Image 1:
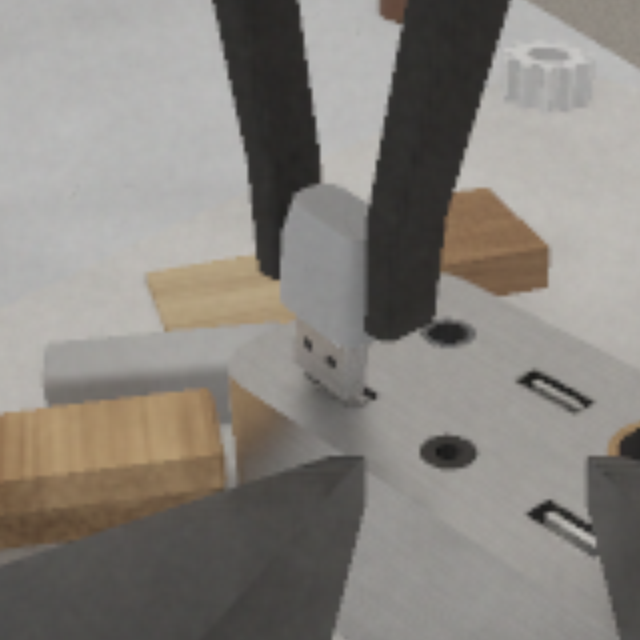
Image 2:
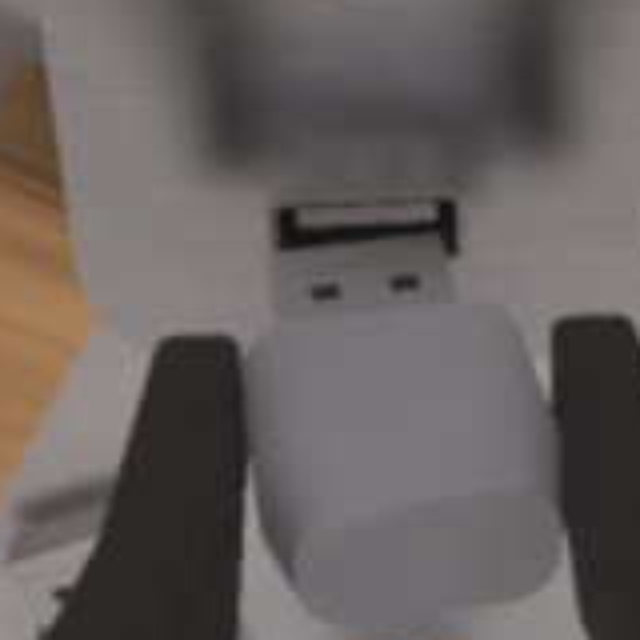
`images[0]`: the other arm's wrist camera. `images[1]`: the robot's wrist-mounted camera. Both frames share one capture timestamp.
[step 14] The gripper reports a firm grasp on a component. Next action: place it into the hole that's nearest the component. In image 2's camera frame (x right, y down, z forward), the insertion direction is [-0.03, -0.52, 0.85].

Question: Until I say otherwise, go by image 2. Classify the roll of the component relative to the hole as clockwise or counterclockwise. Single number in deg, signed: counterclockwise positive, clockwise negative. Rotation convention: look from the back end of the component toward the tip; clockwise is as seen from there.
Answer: 0.0

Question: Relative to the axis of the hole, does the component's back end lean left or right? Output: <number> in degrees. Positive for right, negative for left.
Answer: 7.5

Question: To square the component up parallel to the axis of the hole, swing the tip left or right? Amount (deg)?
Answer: 7.5 degrees right

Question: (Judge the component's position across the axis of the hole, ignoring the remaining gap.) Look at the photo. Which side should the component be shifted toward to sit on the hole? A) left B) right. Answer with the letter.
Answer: B

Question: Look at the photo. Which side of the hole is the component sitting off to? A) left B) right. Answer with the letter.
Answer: A

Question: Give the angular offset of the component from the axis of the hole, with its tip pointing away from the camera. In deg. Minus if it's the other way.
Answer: -0.1

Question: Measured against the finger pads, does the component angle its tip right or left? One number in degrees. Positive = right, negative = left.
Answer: -7.5

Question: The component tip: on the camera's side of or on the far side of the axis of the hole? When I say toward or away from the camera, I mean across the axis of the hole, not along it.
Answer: far side

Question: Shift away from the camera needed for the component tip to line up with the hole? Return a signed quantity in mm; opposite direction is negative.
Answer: -1.7

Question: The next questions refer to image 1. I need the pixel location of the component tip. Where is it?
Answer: [328, 376]

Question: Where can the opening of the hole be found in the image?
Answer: [341, 385]

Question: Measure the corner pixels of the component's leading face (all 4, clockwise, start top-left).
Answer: [292, 362], [314, 351], [365, 391], [343, 402]

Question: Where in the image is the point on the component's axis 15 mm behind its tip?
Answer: [335, 297]

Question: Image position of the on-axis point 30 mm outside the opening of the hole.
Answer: [339, 210]

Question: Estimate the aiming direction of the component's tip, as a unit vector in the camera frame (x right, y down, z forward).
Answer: [-0.13, 0.74, 0.66]

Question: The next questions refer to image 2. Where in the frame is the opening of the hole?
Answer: [368, 232]

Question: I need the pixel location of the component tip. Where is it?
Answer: [354, 268]

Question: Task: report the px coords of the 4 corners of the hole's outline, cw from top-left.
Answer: [275, 205], [457, 196], [459, 258], [280, 266]

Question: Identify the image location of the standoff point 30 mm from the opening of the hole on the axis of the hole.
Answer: [377, 516]

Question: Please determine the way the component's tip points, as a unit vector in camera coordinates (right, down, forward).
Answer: [-0.16, -0.51, 0.84]

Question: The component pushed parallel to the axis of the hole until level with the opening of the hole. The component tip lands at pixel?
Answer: [354, 253]

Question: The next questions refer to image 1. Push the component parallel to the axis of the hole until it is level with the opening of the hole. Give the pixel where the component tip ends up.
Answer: [328, 387]

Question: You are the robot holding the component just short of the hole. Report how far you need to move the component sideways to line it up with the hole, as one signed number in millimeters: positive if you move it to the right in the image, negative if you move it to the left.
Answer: +2.0 mm

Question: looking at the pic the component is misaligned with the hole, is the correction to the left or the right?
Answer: to the right

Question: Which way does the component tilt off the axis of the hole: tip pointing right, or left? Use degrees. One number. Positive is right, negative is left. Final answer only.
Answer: -4.6

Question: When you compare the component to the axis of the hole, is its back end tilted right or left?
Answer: right
